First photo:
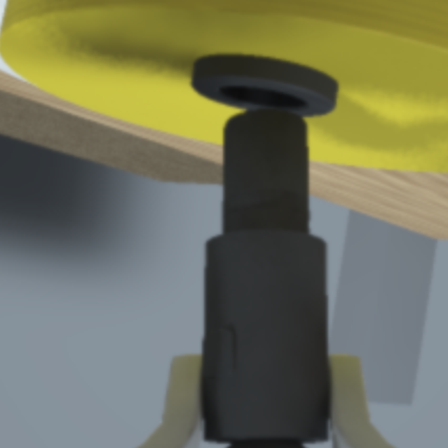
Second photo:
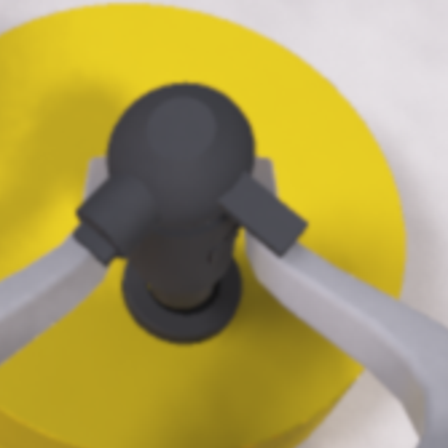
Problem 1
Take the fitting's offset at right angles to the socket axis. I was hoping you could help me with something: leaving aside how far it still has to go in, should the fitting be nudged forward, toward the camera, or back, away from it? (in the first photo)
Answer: back
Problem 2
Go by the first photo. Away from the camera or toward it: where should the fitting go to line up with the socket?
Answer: Away from it
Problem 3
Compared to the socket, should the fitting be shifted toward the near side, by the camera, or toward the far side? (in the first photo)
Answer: Toward the far side, 1.1 mm.
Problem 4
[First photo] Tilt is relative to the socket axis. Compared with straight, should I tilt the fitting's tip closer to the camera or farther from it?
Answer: Closer to the camera.
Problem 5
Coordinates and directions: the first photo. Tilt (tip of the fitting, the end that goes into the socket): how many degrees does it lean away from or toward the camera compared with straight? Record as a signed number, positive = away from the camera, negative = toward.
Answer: 11°
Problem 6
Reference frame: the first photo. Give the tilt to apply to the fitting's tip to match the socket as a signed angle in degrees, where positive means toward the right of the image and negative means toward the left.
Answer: +9°
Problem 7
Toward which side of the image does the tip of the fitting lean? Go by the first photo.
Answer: Left
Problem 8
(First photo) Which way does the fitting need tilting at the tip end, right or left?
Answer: Right
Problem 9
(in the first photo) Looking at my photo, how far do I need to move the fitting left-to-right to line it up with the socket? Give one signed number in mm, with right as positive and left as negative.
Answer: -1.1 mm
